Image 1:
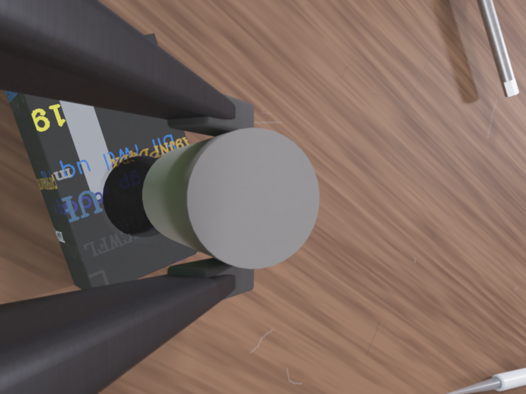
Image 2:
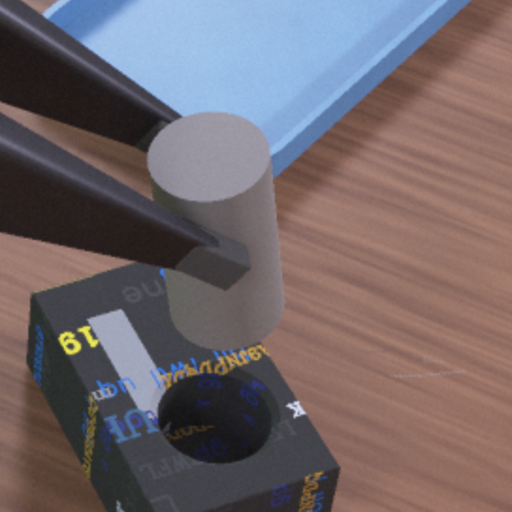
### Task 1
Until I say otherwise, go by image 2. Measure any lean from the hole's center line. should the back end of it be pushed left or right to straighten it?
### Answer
right

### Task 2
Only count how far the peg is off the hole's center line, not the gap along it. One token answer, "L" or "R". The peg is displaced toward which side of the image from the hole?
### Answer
L

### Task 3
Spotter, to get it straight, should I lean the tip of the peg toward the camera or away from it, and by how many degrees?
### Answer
Toward the camera, 3°

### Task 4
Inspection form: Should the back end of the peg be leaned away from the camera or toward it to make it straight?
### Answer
The back end should be leaned 3° away from the camera.

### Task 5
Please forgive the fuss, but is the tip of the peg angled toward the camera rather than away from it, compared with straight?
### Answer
No
